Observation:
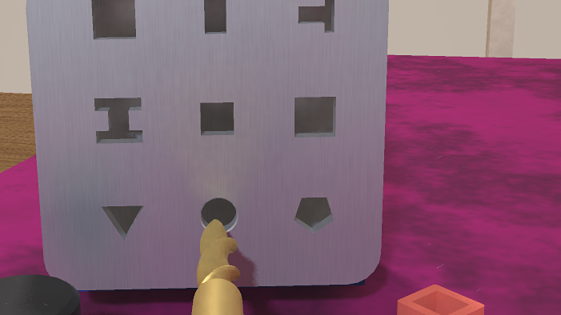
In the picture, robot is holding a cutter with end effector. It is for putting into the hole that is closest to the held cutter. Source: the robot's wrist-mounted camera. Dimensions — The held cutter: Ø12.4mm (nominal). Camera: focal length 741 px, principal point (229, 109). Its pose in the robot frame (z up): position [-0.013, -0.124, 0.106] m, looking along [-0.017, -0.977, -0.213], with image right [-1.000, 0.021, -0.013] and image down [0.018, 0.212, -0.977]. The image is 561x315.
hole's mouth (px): (218, 215)
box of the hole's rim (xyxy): [200, 198, 236, 232]
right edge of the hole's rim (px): (236, 215)
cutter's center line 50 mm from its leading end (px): (218, 280)
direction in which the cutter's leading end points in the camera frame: [-0.01, -0.07, 1.00]
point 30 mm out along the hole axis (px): (219, 249)
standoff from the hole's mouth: 11.0 mm
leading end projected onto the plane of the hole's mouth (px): (218, 224)
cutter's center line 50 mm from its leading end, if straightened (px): (220, 304)
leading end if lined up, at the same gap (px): (219, 227)

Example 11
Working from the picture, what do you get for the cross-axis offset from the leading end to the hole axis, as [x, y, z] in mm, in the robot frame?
[-0.1, 0.0, 3.3]

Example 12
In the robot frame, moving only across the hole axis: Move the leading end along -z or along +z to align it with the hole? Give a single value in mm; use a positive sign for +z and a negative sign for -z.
3.3

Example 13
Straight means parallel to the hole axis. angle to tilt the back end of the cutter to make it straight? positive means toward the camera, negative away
-8°

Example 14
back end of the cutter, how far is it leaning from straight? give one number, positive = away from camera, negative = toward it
-8°

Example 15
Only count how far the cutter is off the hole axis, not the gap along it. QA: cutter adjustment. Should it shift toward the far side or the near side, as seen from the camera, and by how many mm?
Near side, 3.3 mm

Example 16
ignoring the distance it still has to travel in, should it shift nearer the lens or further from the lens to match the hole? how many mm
nearer the lens, 3.3 mm

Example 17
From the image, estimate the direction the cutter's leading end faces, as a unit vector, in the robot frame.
[-0.01, -0.99, -0.14]
